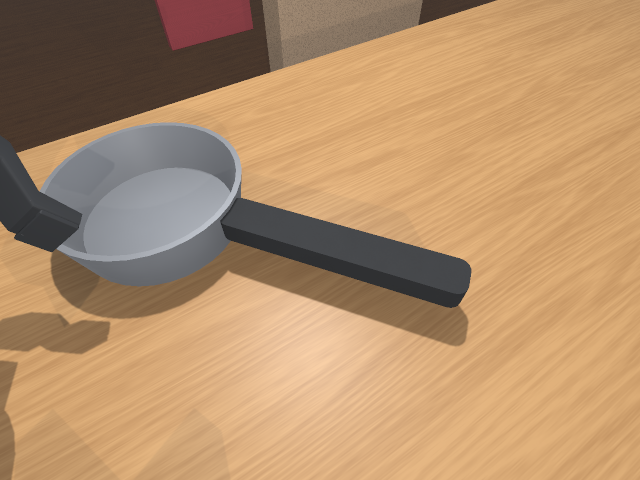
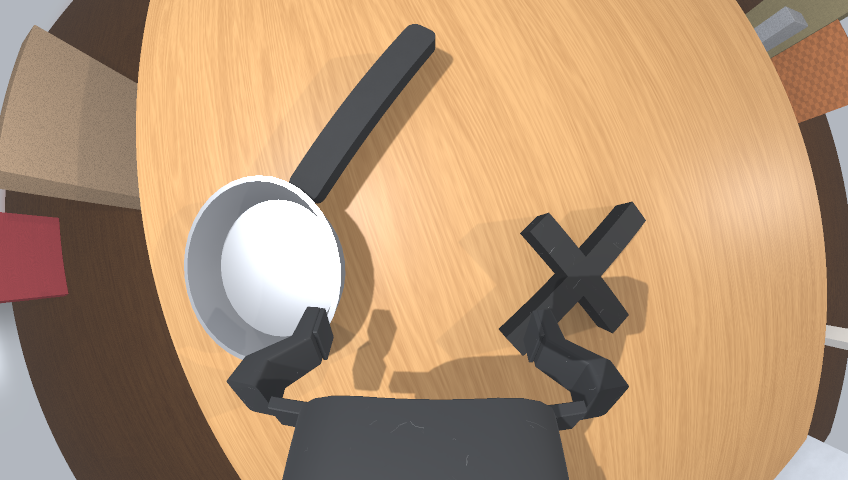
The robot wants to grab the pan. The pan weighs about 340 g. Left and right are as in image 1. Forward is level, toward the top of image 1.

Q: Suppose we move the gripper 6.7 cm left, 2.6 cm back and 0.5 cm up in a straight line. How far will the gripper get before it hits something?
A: All the way
